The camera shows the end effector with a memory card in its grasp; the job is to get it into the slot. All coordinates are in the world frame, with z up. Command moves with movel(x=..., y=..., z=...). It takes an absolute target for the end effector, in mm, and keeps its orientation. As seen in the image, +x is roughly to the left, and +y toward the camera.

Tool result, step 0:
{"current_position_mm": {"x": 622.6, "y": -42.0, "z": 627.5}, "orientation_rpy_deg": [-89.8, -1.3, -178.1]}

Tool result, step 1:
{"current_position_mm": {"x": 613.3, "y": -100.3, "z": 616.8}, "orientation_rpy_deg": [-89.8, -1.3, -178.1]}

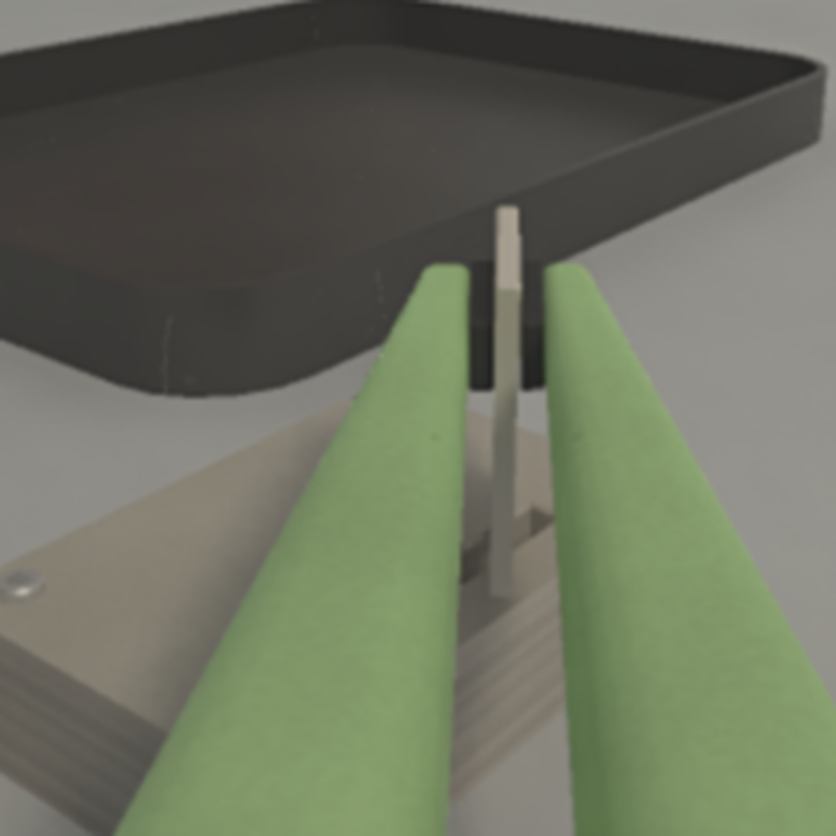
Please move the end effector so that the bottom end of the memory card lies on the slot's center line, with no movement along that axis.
movel(x=616.1, y=-97.5, z=616.8)

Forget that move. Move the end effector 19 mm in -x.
movel(x=594.3, y=-100.3, z=616.8)
